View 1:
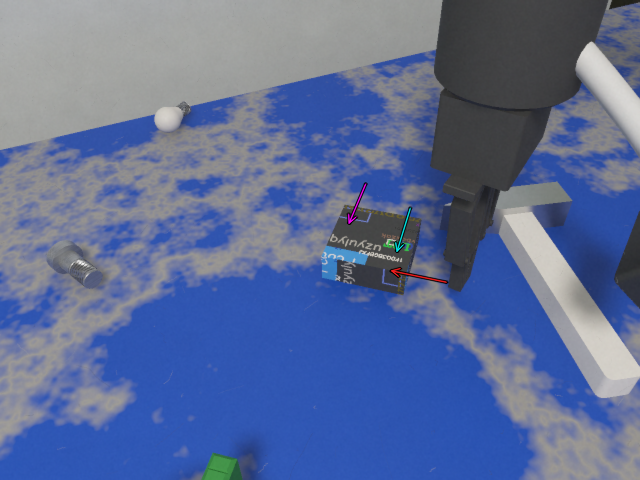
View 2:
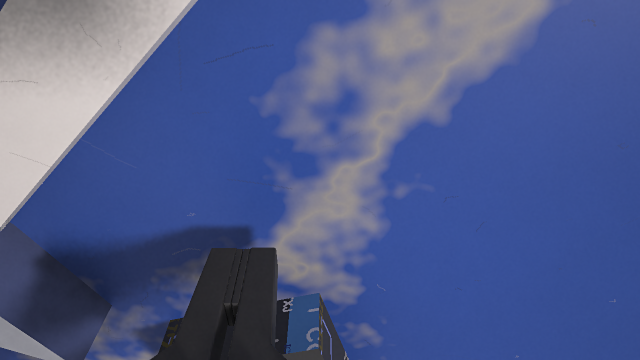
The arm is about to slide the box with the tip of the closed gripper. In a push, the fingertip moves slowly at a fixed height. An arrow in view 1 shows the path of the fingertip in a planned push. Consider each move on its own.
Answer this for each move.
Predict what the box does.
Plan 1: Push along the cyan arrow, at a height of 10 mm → It slides, and turns clockwise by about 35° (seen from above).
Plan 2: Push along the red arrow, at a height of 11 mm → It slides, and turns clockwise by about 15° (seen from above).
